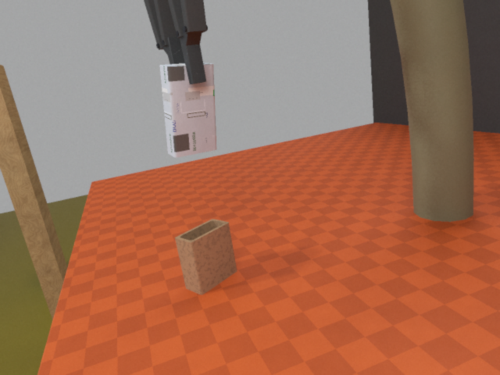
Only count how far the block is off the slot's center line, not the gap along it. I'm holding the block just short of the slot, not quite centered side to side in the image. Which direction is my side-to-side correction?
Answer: Leftward.
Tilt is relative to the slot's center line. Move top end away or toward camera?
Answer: away
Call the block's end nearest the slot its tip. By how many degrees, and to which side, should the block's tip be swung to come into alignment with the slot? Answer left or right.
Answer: 7 degrees, right
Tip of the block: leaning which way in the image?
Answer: Left
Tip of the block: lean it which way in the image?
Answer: Right
